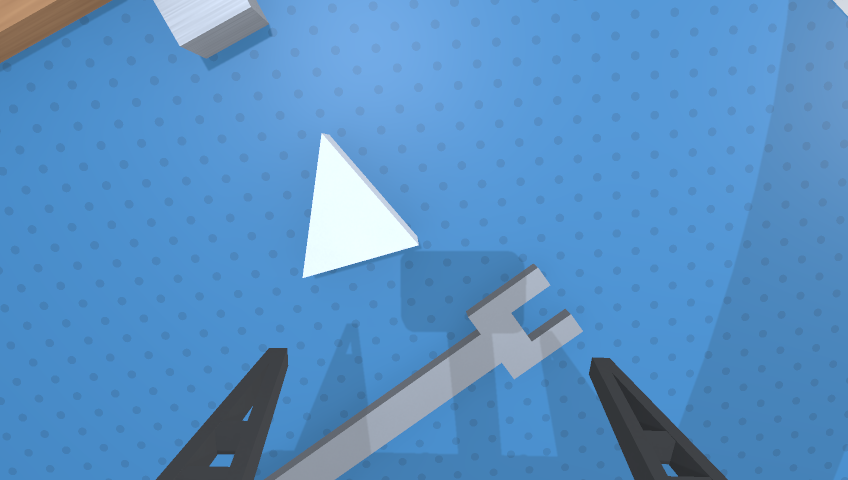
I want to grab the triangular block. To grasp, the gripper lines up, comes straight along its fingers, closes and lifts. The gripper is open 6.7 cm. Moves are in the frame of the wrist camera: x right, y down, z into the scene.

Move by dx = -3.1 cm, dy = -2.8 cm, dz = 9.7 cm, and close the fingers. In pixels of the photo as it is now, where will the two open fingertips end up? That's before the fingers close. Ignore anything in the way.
(263, 232) and (438, 239)

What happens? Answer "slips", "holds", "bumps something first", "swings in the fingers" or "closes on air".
holds
